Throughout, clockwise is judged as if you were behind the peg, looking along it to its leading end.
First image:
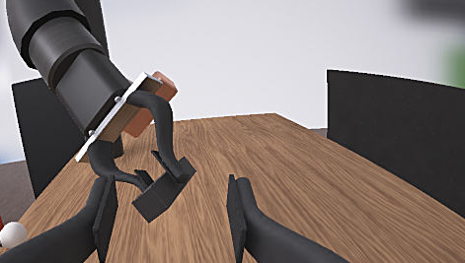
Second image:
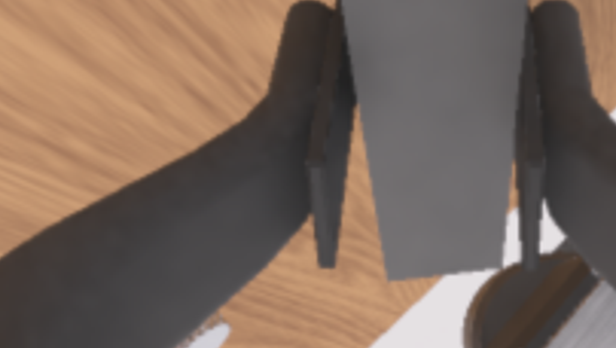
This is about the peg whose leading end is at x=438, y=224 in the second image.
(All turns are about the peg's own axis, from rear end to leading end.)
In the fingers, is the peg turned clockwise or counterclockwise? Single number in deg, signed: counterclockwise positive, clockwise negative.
7

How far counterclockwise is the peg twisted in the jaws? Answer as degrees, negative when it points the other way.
7

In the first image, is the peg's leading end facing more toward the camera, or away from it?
toward
